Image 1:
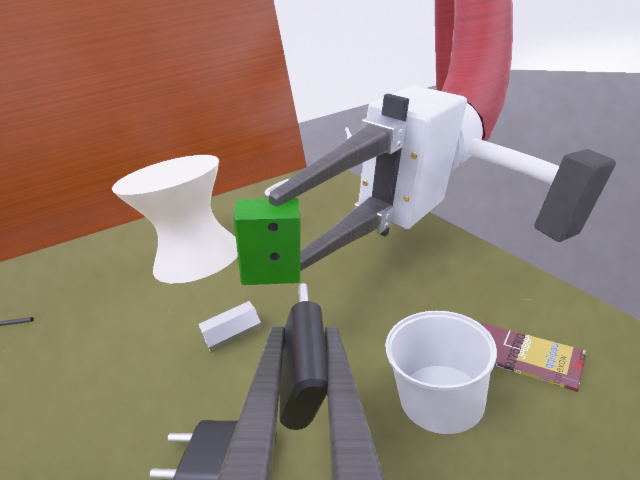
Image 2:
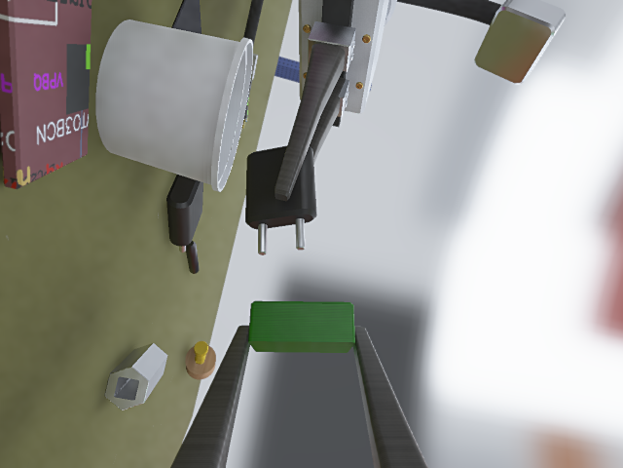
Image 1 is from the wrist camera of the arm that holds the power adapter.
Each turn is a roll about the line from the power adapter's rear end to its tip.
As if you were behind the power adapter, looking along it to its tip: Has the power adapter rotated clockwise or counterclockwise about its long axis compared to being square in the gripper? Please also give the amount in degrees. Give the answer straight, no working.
14 deg clockwise
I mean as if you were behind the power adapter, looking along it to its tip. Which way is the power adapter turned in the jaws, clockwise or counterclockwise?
clockwise
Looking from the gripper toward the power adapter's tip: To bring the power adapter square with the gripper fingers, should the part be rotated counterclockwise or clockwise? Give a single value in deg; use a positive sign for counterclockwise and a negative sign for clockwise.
14
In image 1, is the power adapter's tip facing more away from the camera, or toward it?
away
